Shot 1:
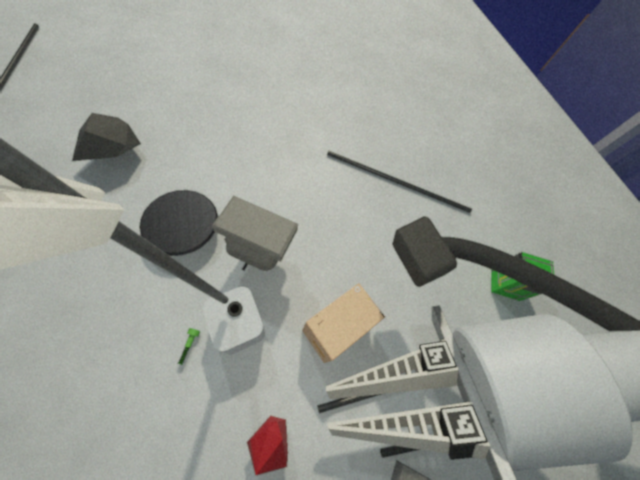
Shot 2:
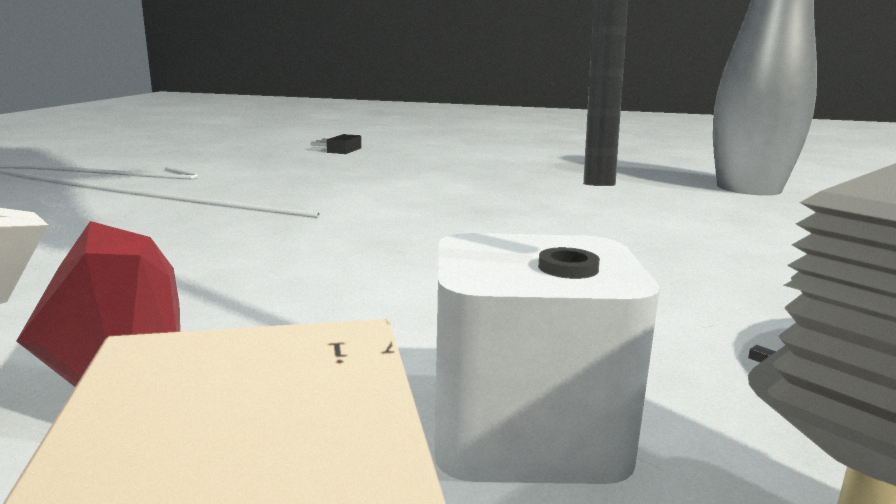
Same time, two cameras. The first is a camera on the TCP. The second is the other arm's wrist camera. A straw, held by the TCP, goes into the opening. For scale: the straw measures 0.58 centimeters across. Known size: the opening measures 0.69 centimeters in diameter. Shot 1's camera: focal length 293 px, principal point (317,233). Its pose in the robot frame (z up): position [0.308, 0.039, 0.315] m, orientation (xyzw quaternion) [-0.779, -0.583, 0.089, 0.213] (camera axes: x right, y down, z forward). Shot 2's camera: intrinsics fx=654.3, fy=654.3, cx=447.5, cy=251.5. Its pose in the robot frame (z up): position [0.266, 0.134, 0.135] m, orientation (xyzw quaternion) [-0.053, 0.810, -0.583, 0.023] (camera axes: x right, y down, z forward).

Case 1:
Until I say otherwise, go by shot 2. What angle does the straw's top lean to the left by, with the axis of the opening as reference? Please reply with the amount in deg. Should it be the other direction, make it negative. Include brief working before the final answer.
Tip at (599,184)
20 mm back along its center line: (606,71)
If it were straight, that would be at (610,71)
The difference has a component of 4.1 px to the left
At about 5.85 px/mm, that's 4.1 / 5.85 = 0.7 mm
Its top leans asin(0.7 / 20) = 2° that way, so its tip points to the right
=> 2
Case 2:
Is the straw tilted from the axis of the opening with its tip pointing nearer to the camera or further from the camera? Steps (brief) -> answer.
If it were straight, the straw would be seen about 78° from end-on
It's seen about 84° from end-on
Its top leans 84 - 78 = 6° further from the camera, so its tip points nearer to the camera
=> nearer
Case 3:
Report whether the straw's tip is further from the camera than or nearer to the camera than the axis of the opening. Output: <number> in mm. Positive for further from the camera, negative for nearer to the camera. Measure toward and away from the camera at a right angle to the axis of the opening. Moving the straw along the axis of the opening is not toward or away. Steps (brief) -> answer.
Shot 2: tip at (599,184), opening at (569,256)
Shot 1: tip at (224,299), opening at (234,308)
Let g be the gap along the axis, d the offset away from shot 2's camera, and s the offset to the right in shot 2
s ≈ 4.2 mm
In shot 2 it looks 13.7 mm out along the axis: 0.95 g + 0.32 d - 0.01 s = 13.7
In shot 1 it looks -2.3 mm across the axis (right is positive): -0.89 d + 0.46 s = -2.3
Solving: g = 12.9 mm, d = 4.8 mm
=> 4.8
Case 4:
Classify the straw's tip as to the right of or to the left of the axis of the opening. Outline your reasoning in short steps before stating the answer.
Tip at (599,184), opening at (569,256)
Gap along the axis ≈ 12.9 mm
Pushed straight in, it lands at (592,250)
Its miss has a component of 22.7 px to the right
Scale that way ≈ 5.46 px/mm
Offset = 22.7 / 5.46 = 4.2 mm
=> right
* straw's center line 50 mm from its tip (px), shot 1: (198,283)
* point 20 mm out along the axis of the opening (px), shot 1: (230,302)
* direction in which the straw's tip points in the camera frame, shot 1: [-0.01, 0.39, 0.92]
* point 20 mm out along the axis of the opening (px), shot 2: (578,148)
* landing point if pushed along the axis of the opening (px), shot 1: (227,304)
